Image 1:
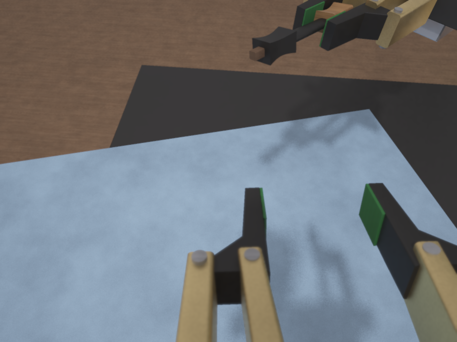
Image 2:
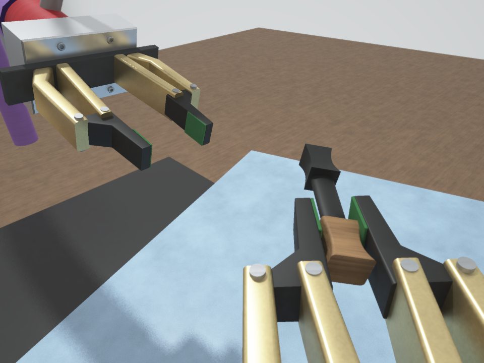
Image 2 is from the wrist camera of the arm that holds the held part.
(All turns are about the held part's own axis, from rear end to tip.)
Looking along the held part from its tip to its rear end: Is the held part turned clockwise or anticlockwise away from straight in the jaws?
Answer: Anticlockwise
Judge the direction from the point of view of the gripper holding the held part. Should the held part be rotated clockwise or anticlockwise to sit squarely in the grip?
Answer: Anticlockwise
